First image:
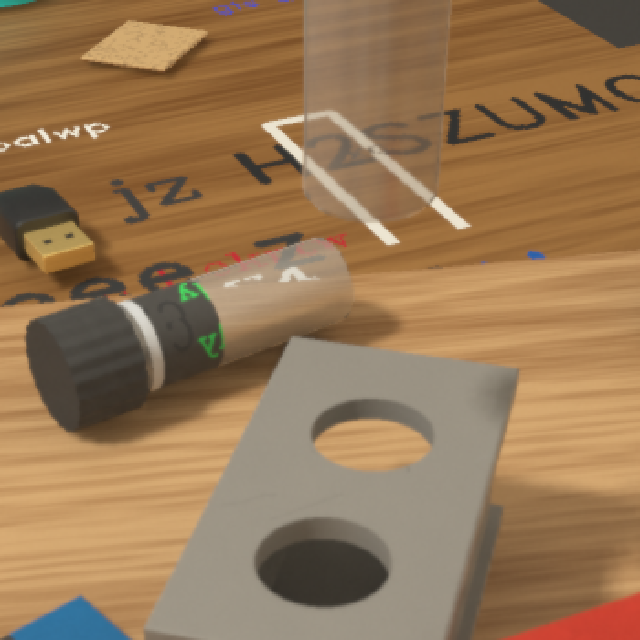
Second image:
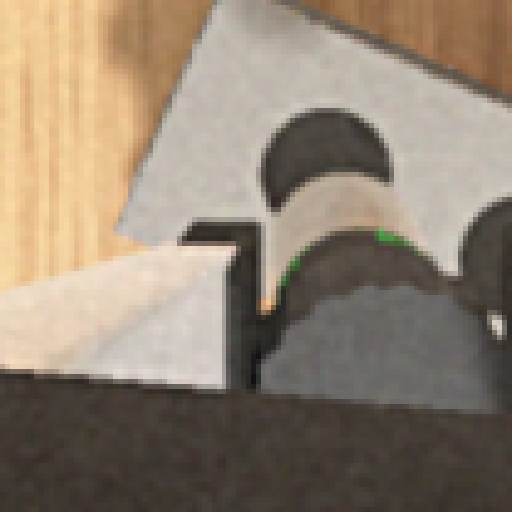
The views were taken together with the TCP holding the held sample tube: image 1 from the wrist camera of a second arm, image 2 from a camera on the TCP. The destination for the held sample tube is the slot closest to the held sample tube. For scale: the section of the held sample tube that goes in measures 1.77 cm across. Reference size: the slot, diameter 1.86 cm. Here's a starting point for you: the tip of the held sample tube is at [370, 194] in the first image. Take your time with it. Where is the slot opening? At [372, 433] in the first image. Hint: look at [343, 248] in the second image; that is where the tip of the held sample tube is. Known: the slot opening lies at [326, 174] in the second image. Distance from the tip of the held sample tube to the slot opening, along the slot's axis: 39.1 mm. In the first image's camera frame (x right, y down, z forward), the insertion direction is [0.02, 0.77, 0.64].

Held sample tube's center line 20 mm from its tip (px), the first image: [375, 44]
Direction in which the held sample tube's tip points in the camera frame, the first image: [0.02, 0.77, 0.64]
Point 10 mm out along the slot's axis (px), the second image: [329, 187]
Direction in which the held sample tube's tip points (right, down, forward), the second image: [-0.07, -0.04, 1.00]
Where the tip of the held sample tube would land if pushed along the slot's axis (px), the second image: [328, 187]
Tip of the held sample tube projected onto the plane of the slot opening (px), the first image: [361, 435]
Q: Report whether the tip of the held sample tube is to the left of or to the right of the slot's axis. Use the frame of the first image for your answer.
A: Left
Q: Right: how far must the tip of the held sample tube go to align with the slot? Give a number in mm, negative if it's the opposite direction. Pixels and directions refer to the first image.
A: 1.6
